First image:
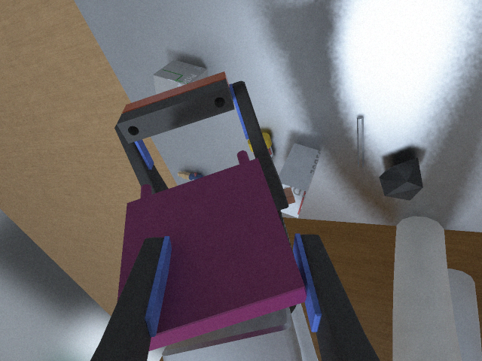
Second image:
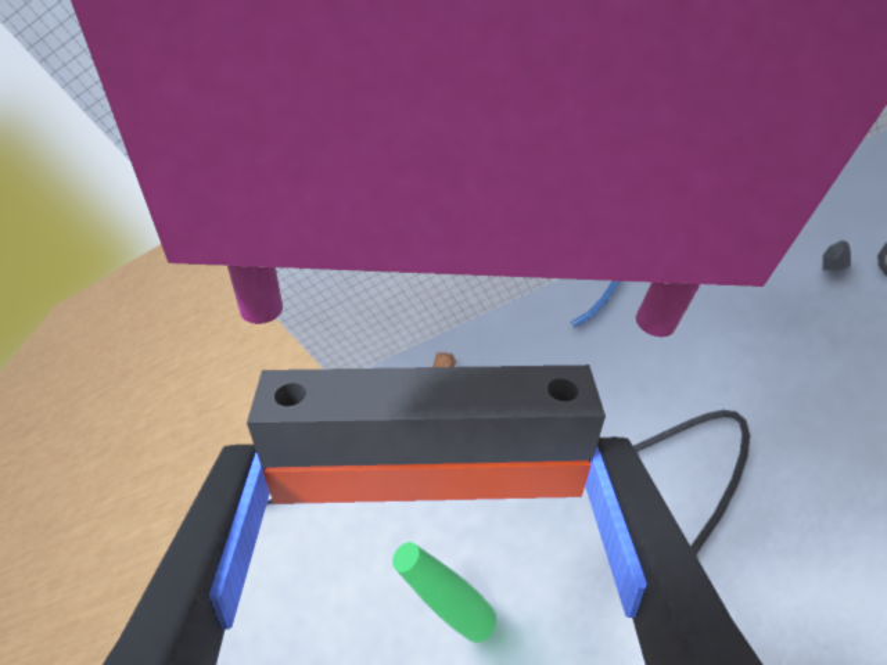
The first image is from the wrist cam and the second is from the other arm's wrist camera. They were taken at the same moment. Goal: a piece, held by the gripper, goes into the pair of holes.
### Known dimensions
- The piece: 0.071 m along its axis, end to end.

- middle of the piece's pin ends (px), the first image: (193, 170)
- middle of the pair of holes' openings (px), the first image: (175, 116)
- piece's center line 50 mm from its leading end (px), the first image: (205, 264)
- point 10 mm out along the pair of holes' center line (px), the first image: (174, 126)
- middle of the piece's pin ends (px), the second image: (462, 318)
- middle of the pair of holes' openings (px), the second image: (427, 392)
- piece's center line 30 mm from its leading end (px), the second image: (499, 69)
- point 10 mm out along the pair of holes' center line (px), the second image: (426, 350)
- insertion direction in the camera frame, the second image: [-0.01, 0.76, 0.65]
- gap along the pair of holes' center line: 29 mm
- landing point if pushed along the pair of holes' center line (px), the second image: (456, 465)
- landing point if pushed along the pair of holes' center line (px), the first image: (195, 138)

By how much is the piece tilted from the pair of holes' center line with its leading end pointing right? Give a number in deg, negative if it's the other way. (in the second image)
-4

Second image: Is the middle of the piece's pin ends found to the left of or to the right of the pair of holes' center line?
right

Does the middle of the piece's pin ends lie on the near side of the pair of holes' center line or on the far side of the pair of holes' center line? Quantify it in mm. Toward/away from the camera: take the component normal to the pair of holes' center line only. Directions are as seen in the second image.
near side, 15 mm

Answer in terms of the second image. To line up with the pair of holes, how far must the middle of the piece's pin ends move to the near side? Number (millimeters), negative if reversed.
-15

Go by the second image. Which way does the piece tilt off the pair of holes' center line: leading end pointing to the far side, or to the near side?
far side

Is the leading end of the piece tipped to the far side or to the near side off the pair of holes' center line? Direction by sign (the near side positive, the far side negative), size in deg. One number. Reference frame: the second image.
-7

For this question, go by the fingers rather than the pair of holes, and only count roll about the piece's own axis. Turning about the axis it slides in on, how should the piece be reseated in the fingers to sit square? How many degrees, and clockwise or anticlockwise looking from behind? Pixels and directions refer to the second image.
16 degrees clockwise

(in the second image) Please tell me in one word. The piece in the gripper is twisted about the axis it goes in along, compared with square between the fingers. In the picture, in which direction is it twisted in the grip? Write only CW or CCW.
CCW

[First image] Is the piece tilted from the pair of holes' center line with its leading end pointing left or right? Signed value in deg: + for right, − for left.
-7

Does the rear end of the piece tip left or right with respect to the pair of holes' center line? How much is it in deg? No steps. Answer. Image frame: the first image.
right, 7°
